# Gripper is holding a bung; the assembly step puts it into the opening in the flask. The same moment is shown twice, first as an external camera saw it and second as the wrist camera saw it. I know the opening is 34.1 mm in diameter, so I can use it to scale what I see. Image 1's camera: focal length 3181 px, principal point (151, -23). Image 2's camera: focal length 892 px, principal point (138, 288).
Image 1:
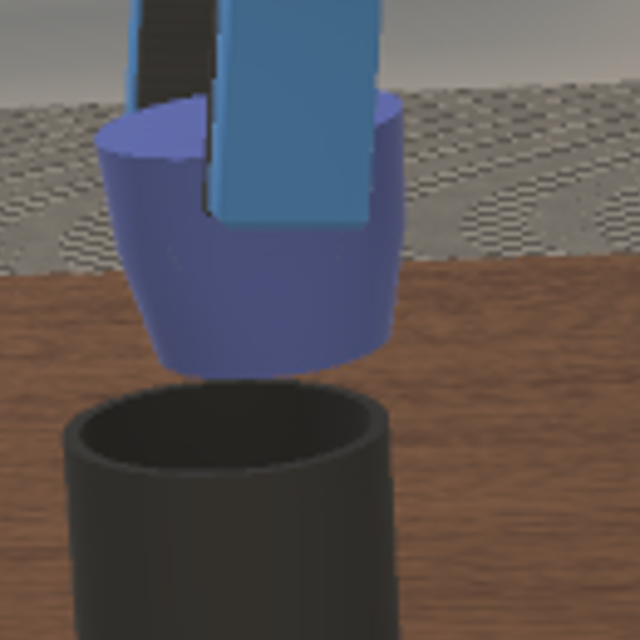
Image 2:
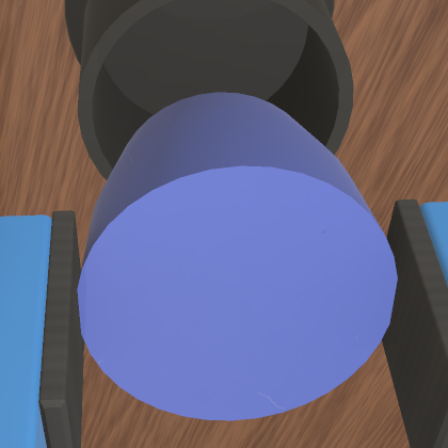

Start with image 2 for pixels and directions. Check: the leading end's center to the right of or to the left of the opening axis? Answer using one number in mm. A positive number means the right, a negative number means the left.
-1.3

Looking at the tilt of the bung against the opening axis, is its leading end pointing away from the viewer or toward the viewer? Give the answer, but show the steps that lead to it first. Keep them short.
Leading end at (216, 186)
20 mm back along its center line: (230, 272)
If it were straight, that would be at (229, 280)
The difference has a component of 7.7 px toward the viewer
At about 6.54 px/mm, that's 7.7 / 6.54 = 1.2 mm
Its tail end leans asin(1.2 / 20) = 3° that way, so its leading end points away from the viewer
Answer: Away

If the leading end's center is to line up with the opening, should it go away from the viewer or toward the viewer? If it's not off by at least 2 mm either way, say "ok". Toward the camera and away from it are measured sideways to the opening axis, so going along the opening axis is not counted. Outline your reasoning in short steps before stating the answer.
Image 2: leading end at (216, 186), opening at (215, 111)
Image 1: leading end at (274, 343), opening at (225, 424)
Let g be the gap along the axis, d the offset away from image 2's camera, and s the offset to the right in image 2
s ≈ -1.3 mm
In image 2 it looks 9.8 mm out along the axis: 0.49 g + 0.87 d + 0.01 s = 9.8
In image 1 it looks 9.0 mm out along the axis: 0.96 g + 0.1 d + 0.27 s = 9.0
Solving: g = 9.1 mm, d = 6.2 mm
Answer: Toward
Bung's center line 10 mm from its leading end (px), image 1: (264, 259)
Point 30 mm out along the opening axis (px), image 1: (211, 171)
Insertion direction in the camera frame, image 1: [0.06, 0.99, 0.16]
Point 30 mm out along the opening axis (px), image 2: (235, 243)
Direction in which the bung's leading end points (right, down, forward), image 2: [-0.01, -0.60, 0.80]
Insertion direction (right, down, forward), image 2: [-0.01, -0.64, 0.77]
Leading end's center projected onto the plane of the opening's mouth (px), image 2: (211, 150)
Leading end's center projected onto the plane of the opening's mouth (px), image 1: (278, 419)
